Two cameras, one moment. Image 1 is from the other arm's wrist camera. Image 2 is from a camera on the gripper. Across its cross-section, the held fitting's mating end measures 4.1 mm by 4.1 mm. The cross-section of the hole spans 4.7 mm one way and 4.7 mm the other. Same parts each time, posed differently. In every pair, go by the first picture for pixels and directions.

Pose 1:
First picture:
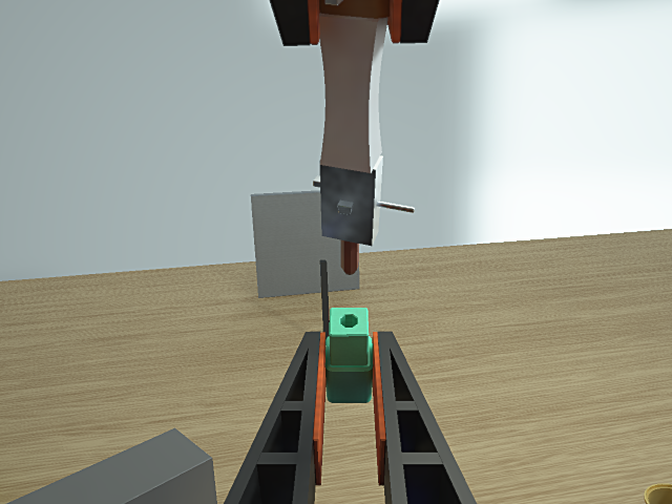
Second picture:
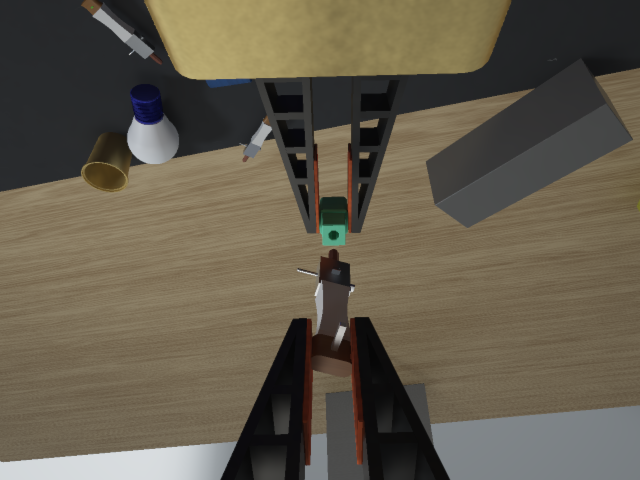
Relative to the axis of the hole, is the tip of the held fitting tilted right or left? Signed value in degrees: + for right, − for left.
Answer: -1
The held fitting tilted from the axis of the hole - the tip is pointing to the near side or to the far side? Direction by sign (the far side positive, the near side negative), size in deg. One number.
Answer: 1
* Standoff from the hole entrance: 21 mm

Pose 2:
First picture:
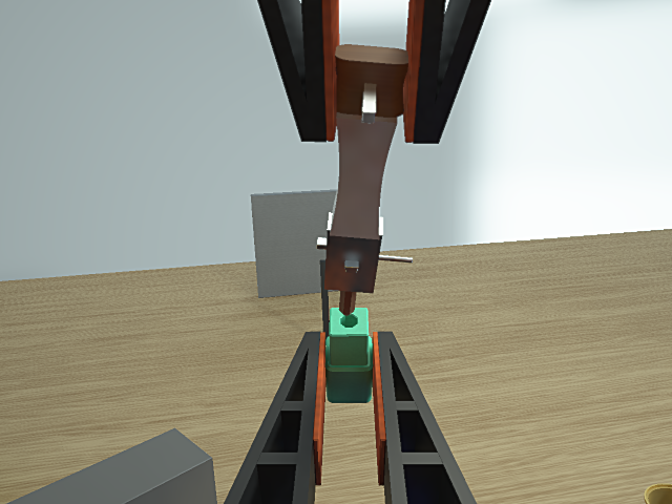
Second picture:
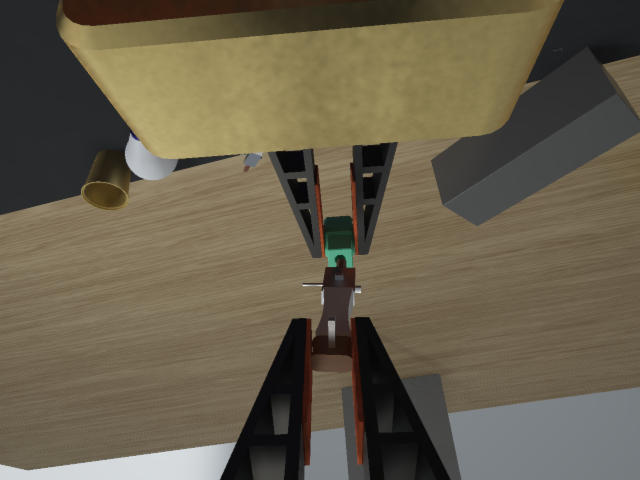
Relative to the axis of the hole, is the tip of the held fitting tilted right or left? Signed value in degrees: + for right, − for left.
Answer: -4
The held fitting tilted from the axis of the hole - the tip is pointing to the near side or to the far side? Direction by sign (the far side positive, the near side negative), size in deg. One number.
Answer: 7
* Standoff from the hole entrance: 7 mm

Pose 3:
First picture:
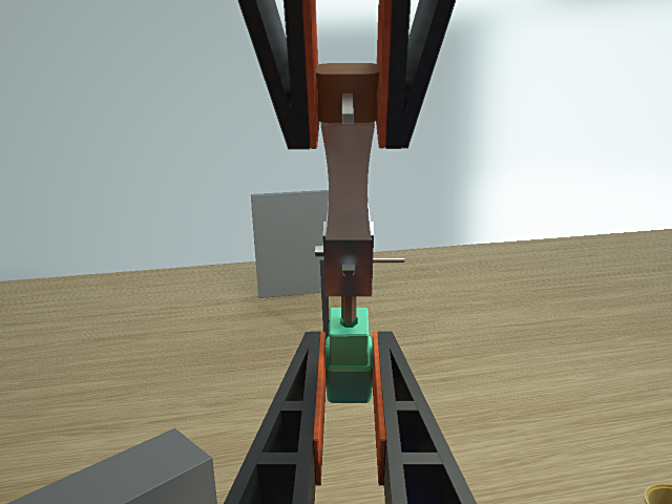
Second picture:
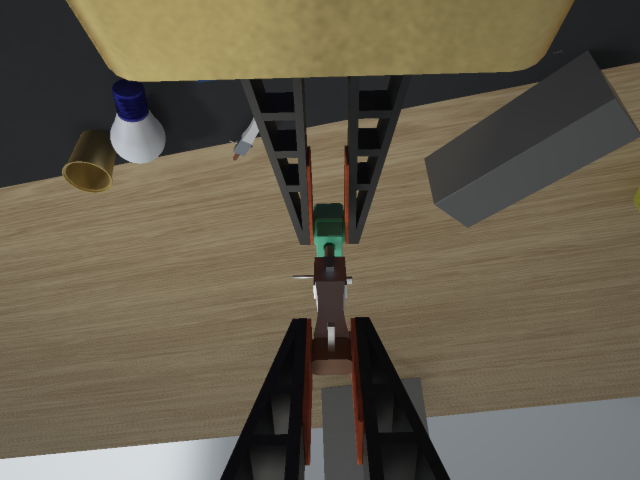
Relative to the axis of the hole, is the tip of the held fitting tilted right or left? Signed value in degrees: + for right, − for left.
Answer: 0
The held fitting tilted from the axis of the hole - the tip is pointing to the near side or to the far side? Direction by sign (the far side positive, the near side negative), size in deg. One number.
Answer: 0
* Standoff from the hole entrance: 0 mm

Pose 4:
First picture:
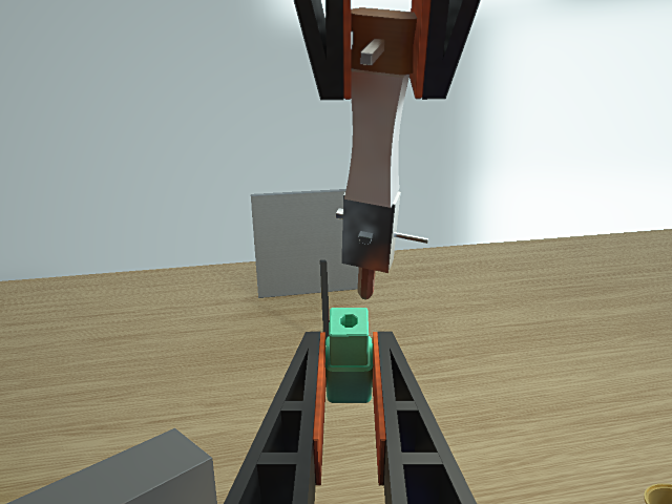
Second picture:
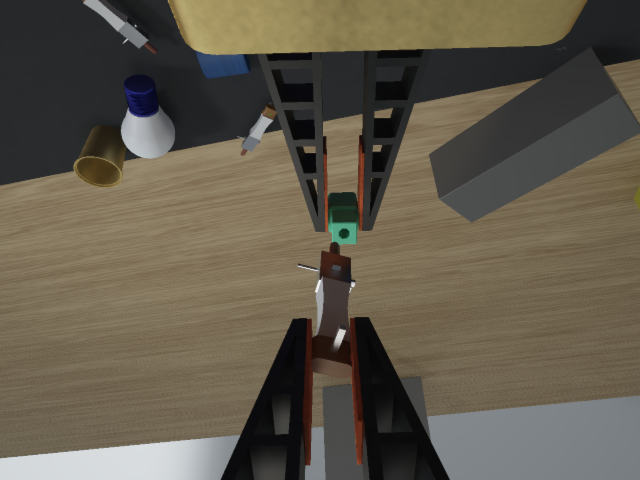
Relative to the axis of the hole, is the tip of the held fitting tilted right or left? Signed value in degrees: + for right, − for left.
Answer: -2
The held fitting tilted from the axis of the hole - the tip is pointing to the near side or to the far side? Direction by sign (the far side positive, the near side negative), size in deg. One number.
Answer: -2
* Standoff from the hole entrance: 10 mm

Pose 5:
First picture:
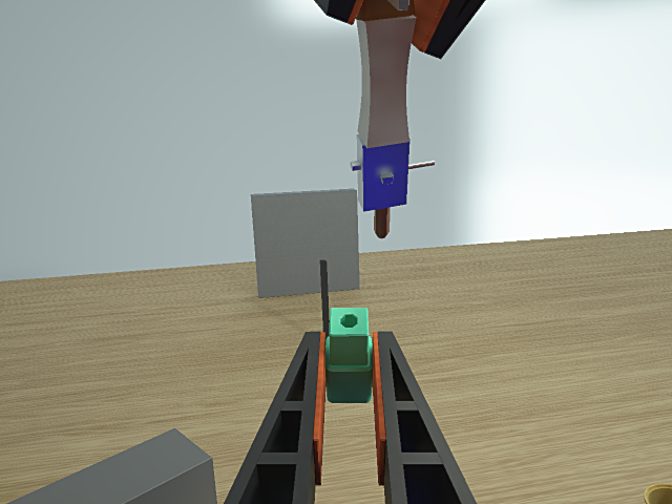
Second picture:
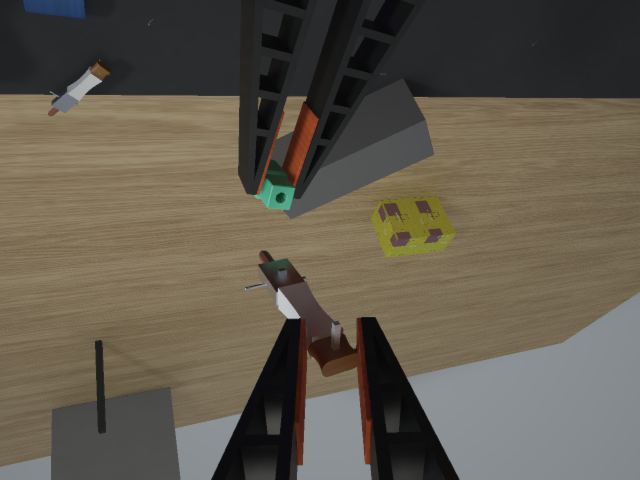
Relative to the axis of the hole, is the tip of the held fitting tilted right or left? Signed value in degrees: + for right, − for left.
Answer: 2
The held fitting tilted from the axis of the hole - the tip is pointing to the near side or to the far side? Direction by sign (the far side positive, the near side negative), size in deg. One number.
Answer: 2
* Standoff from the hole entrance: 16 mm
